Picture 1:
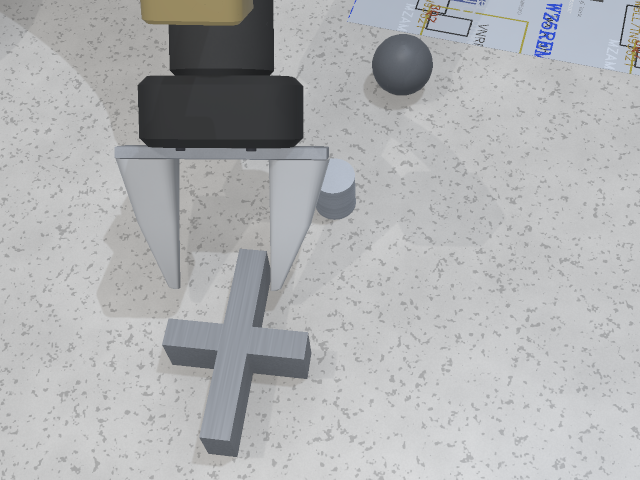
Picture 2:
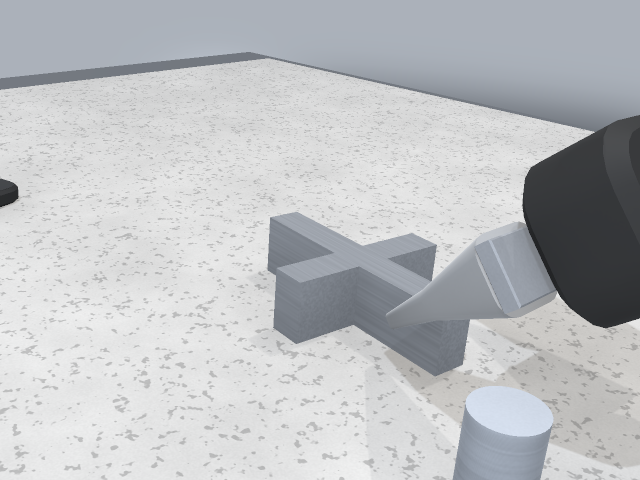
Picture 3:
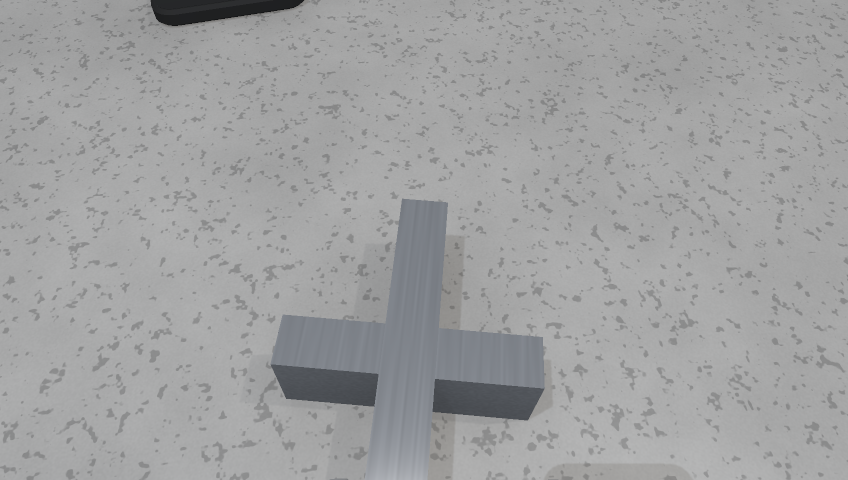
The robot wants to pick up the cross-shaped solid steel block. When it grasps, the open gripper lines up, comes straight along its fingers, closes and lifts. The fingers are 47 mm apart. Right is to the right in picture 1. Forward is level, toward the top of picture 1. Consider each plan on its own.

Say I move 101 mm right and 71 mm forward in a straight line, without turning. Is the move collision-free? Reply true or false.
false

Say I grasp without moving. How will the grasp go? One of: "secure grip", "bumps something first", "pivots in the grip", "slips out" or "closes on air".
secure grip

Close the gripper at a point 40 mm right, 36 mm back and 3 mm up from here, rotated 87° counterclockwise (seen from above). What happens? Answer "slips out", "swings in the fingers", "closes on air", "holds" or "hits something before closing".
holds

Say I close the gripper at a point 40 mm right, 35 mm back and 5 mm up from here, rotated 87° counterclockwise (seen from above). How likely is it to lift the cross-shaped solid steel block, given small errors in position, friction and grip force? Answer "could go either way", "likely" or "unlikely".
likely

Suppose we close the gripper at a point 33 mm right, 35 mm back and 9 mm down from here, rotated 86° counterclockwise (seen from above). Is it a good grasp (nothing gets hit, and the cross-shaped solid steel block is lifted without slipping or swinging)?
No.

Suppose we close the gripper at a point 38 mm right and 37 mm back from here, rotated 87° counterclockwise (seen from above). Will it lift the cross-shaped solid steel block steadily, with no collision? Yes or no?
Yes

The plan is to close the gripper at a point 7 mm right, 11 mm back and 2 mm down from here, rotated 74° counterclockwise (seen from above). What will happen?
A finger hits the cross-shaped solid steel block on the way in.

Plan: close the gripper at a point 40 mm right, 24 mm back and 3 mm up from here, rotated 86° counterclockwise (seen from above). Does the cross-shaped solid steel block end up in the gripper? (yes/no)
yes

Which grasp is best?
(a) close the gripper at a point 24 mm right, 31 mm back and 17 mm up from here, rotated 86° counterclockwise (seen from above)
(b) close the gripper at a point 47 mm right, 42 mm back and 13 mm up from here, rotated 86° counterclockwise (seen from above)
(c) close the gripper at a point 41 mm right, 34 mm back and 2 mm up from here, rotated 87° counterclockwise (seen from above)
(c)

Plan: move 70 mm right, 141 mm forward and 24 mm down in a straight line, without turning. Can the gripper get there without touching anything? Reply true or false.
false

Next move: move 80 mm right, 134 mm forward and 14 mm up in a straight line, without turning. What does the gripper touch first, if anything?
The plastic cylinder
